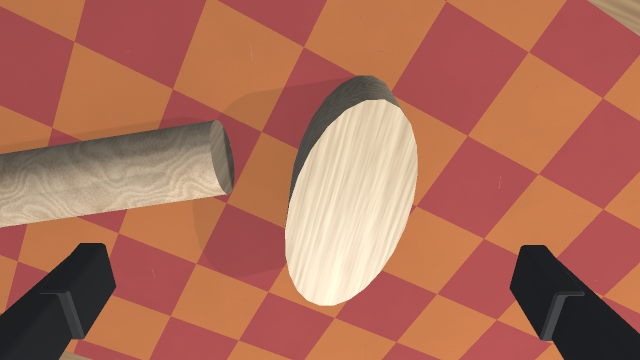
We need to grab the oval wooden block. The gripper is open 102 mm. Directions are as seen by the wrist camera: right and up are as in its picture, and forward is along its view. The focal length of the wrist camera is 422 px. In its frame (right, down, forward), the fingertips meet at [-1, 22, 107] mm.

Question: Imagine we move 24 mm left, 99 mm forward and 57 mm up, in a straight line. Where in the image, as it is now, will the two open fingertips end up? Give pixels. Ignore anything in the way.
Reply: [162, 107] and [371, 108]

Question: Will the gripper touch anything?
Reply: Yes
